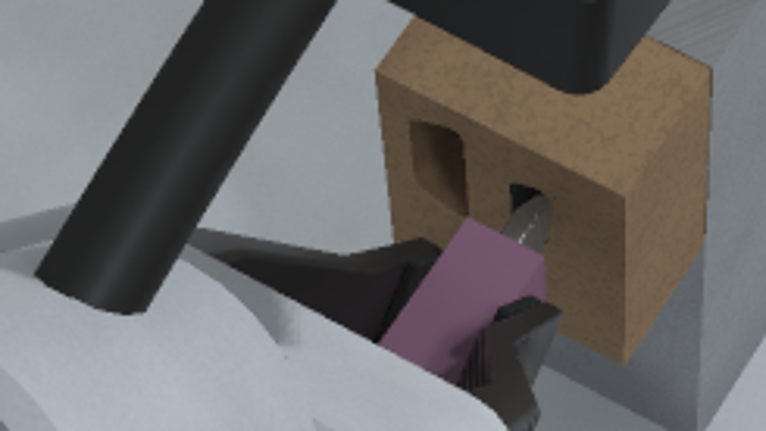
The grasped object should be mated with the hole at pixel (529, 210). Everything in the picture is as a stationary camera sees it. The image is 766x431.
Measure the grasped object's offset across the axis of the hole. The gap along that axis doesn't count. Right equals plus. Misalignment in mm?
1.8 mm
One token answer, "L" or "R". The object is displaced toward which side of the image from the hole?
R
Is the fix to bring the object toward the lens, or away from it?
Away from the lens, 6.8 mm.
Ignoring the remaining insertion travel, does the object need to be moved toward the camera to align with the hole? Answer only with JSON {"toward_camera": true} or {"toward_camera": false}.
{"toward_camera": false}
